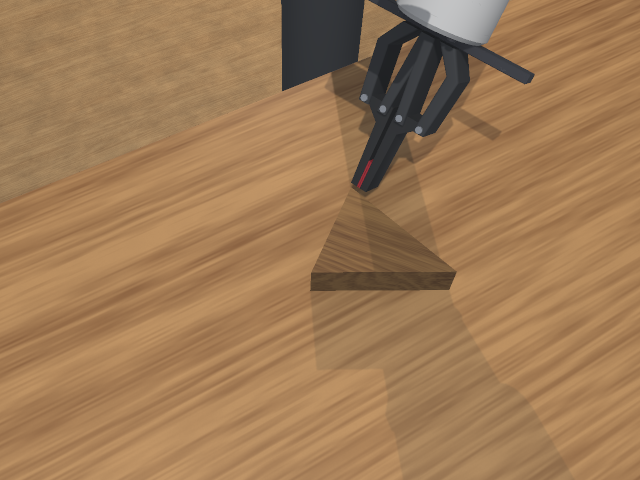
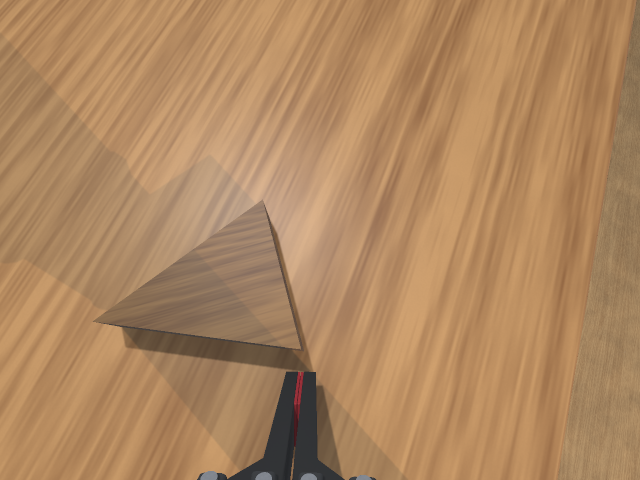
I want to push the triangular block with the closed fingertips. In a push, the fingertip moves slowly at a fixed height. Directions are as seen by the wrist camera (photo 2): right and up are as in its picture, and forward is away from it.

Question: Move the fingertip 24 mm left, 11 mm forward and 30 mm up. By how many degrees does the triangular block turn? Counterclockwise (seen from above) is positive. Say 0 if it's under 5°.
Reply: 15
